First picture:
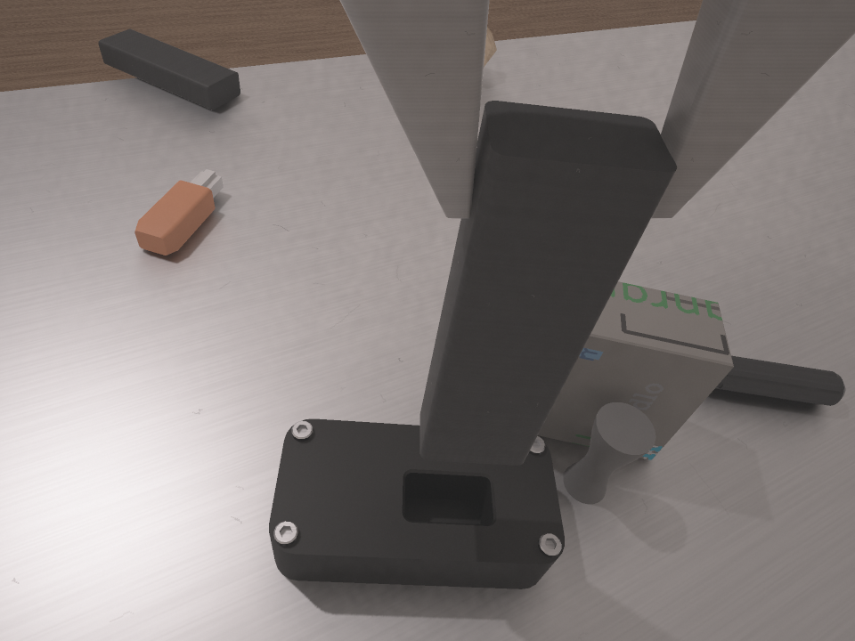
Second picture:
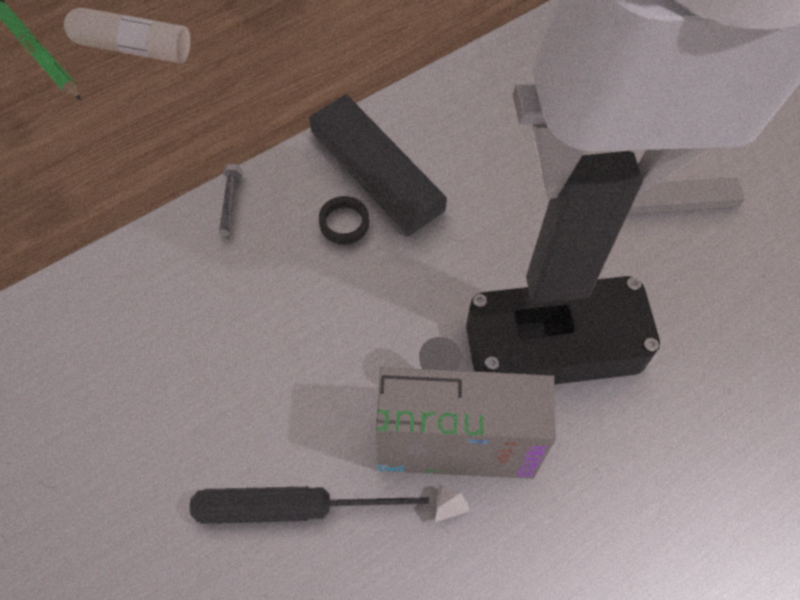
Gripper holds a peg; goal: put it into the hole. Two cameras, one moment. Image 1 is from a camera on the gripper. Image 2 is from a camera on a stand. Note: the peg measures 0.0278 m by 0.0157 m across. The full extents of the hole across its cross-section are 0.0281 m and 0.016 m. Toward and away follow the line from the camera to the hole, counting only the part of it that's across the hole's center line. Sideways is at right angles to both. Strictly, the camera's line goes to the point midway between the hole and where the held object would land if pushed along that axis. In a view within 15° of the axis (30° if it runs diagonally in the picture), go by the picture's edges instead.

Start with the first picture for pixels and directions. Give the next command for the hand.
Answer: It's lined up and straight, so push it straight in.
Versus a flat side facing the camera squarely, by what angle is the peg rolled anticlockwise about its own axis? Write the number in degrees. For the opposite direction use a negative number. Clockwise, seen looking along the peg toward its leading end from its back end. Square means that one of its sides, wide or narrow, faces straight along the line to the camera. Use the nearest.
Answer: 20
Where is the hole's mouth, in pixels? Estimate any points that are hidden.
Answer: [449, 496]
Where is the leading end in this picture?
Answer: [471, 436]
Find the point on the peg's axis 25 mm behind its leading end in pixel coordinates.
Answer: [490, 382]
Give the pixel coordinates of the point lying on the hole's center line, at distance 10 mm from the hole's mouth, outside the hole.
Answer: [454, 482]
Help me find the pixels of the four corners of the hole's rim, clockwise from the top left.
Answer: [405, 471], [490, 475], [494, 523], [404, 519]
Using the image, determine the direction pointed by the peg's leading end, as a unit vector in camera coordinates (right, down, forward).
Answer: [-0.11, 0.66, 0.74]
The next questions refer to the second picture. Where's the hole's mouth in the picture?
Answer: [544, 320]
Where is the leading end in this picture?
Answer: [558, 285]
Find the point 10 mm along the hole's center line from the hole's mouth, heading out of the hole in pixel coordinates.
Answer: [548, 311]
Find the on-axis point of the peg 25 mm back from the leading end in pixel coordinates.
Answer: [568, 258]
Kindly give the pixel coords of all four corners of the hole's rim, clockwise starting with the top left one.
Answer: [514, 309], [569, 303], [575, 331], [520, 338]
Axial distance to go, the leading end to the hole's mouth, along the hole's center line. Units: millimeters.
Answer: 38 mm
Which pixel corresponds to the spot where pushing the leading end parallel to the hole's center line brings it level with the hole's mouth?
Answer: [544, 320]
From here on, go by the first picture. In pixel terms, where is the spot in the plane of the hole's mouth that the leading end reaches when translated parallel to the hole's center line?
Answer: [449, 496]
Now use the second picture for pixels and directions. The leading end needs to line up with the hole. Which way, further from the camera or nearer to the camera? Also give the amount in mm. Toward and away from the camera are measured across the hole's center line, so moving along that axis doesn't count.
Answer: 0 mm
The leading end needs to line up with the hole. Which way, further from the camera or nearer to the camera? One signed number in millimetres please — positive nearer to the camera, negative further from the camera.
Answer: 0
